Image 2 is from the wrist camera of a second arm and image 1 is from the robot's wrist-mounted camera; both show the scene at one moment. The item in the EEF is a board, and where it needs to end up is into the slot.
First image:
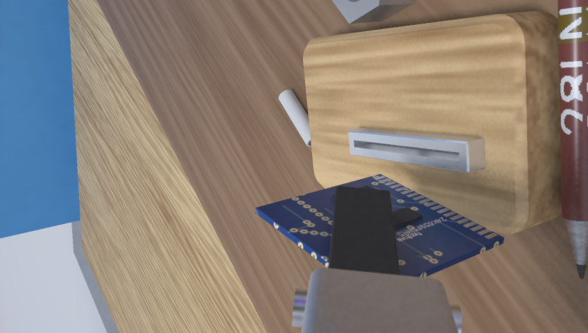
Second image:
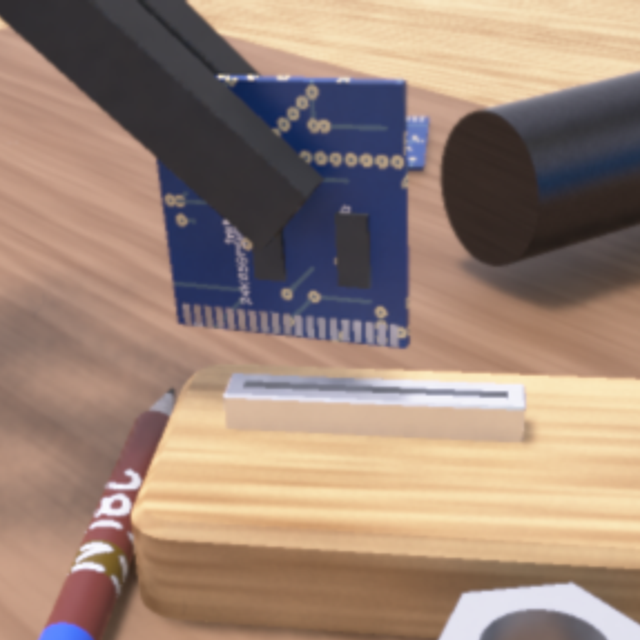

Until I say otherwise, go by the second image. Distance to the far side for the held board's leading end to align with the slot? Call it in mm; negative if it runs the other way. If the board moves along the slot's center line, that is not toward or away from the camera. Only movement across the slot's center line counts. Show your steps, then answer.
The second image: leading end at (289, 334), slot at (373, 389)
The first image: leading end at (436, 205), slot at (400, 149)
Let g be the gap along the axis, d the offset away from the second image's camera, and s the offset to the right in the second image
s ≈ -13.2 mm
In the second image it looks 8.7 mm out along the axis: 0.88 g + 0.48 d + 0.02 s = 8.7
In the first image it looks 15.4 mm across the axis (down is positive): 0.99 d - 0.13 s = 15.4
Solving: g = 2.6 mm, d = 13.8 mm
Answer: -13.8

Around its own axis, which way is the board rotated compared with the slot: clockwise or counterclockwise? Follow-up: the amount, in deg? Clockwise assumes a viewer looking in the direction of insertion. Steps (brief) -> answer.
Across its leading end, its midline runs from (180, 323) to (407, 347)
Matched to the slot, that would run from (171, 336) to (413, 332)
So it's rolled about 15° clockwise
Answer: 15° clockwise

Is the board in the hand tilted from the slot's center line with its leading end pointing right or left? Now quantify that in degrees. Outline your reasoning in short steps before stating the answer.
Leading end at (289, 334)
30 mm back along its center line: (275, 149)
If it were straight, that would be at (286, 149)
The difference has a component of 10.7 px left
At about 6.76 px/mm, that's 10.7 / 6.76 = 1.6 mm
Its tail end leans asin(1.6 / 30) = 3° that way, so its leading end points right
Answer: 3° right

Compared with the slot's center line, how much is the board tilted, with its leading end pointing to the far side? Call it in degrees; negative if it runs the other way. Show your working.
Leading end at (289, 334)
30 mm back along its center line: (275, 149)
If it were straight, that would be at (286, 149)
The difference has a component of 0.3 px to the far side
At about 2.27 px/mm, that's 0.3 / 2.27 = 0.1 mm
Its tail end leans asin(0.1 / 30) = 0° that way
Answer: 0
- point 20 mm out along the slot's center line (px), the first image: (340, 163)
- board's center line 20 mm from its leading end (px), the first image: (376, 225)
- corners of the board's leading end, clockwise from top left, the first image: (381, 173), (504, 236), (503, 243), (380, 179)
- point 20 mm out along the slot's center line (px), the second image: (377, 266)
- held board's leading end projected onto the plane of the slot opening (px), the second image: (290, 349)
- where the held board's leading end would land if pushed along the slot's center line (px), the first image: (443, 202)

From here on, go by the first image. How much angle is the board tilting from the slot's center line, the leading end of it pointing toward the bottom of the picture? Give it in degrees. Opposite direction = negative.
-1
